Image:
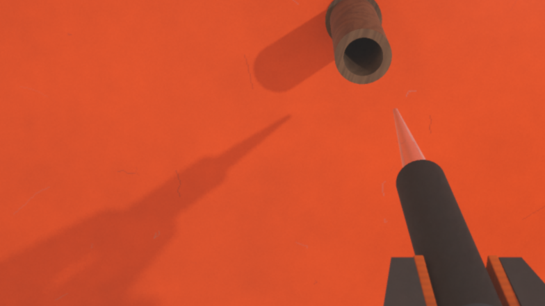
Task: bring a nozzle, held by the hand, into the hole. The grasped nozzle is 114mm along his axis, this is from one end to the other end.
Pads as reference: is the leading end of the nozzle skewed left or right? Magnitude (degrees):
0 degrees

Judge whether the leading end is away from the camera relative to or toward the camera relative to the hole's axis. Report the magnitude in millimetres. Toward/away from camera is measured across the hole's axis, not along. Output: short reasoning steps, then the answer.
Leading end at (395, 110), hole at (363, 56)
Gap along the axis ≈ 11.0 mm
Pushed straight in, it lands at (391, 99)
Its miss has a component of 48.7 px away from the camera
Scale that way ≈ 2.71 px/mm
Offset = 48.7 / 2.71 = 18.0 mm
Answer: away, 18.0 mm

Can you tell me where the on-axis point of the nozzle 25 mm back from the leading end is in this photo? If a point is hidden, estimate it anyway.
(405, 139)

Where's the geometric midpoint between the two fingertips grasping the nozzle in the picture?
(452, 273)

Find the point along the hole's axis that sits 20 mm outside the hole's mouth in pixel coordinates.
(368, 74)

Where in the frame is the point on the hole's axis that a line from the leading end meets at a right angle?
(365, 66)
